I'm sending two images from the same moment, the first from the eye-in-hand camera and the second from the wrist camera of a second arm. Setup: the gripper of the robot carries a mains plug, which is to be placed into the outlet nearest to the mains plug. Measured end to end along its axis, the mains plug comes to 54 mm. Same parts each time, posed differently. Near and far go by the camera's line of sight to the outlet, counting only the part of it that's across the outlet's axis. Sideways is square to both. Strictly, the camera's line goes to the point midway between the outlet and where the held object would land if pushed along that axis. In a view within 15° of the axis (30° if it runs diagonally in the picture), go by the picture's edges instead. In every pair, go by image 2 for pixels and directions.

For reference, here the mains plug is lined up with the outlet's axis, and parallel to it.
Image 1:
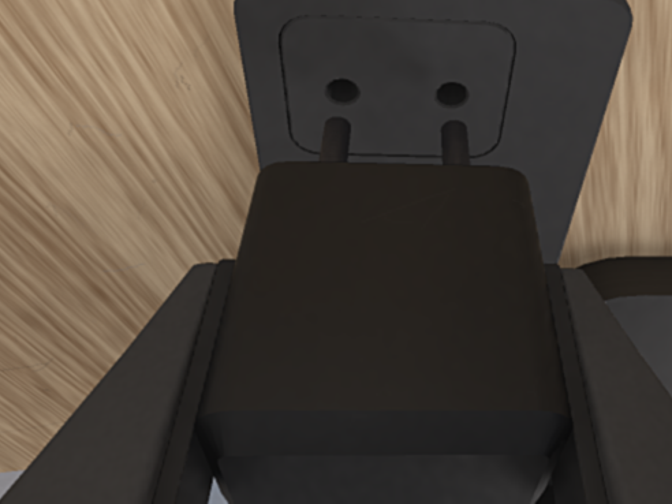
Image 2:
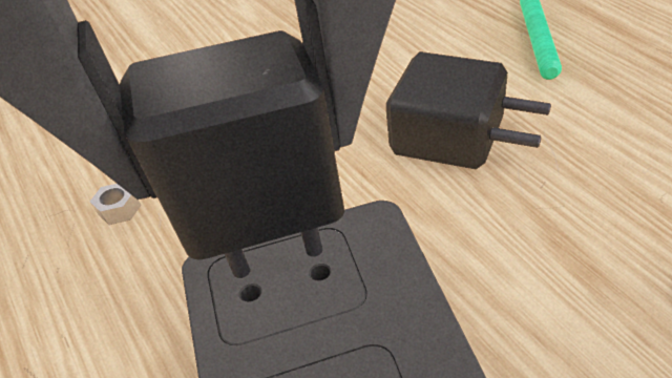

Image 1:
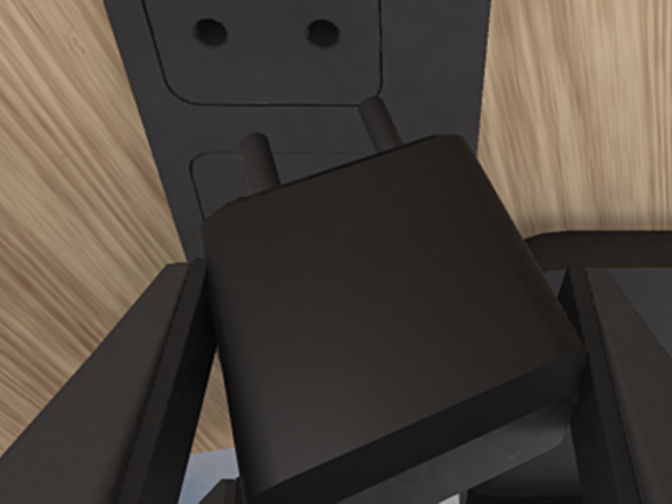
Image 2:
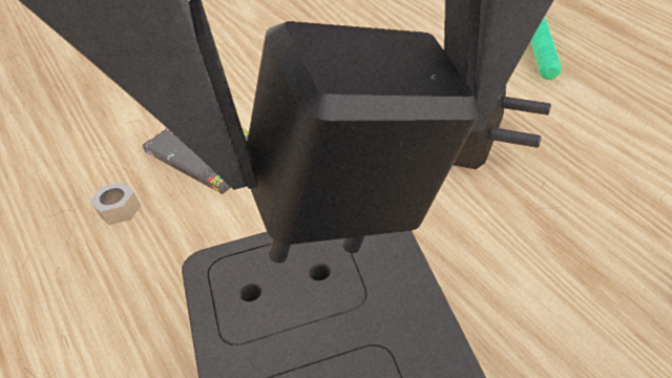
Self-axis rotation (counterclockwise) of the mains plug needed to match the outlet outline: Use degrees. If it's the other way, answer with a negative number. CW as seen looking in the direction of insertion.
-5
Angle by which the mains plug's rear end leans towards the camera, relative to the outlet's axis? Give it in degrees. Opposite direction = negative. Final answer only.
+8
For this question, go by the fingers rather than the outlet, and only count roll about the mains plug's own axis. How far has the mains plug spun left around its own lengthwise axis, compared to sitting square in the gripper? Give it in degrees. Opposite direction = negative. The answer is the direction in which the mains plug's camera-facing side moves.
-6
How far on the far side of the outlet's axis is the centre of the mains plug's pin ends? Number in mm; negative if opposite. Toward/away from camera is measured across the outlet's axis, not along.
-6.6
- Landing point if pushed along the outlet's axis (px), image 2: (324, 290)
